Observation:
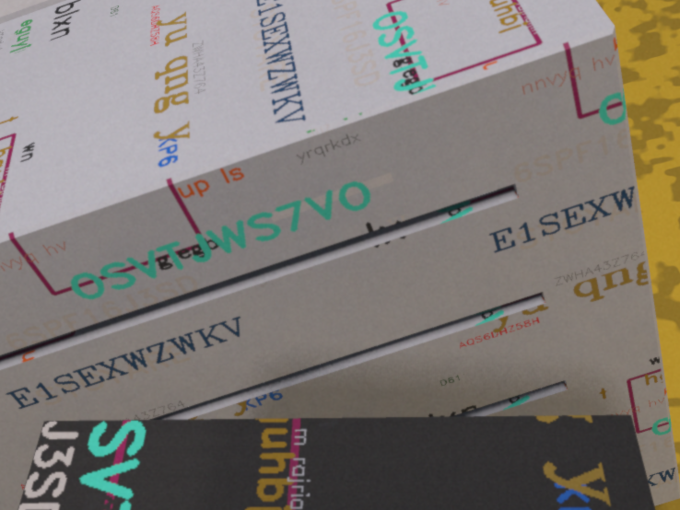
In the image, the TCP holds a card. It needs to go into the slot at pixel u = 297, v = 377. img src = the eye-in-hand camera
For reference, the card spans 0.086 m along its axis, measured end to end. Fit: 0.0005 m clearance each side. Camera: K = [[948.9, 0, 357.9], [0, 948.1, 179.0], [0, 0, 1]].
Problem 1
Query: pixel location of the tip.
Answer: [336, 419]
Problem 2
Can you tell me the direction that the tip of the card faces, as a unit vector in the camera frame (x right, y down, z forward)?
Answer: [0.00, -0.66, 0.76]
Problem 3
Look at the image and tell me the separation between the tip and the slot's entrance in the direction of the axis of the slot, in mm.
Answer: 11.8 mm
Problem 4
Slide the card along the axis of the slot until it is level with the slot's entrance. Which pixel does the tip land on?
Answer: [320, 326]
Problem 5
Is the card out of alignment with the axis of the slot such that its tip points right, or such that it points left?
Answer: right
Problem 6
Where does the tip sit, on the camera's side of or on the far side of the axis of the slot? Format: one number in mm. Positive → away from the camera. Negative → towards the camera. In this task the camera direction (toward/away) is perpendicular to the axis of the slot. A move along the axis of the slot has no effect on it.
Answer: -7.3
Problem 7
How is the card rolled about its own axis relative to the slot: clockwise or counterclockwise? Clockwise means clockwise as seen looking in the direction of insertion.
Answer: clockwise
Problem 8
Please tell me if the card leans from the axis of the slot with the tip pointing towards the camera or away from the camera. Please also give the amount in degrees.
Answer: towards, 2°
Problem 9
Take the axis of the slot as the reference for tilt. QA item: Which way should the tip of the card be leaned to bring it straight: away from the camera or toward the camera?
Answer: The tip should be leaned 2° away from the camera.
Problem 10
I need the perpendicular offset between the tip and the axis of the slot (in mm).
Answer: 8.0 mm
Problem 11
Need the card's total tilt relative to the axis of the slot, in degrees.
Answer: 9°
